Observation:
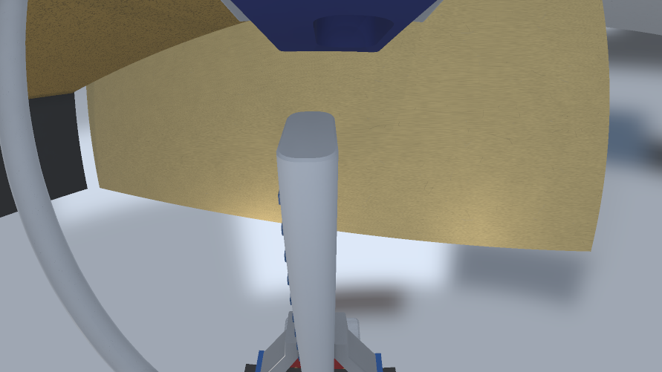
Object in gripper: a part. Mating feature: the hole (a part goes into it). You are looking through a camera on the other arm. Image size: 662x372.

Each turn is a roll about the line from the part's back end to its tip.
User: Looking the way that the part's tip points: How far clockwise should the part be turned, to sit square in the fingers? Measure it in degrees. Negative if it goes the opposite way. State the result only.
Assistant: -2

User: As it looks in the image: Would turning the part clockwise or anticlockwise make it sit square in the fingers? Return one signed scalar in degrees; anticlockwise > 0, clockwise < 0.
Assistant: -2
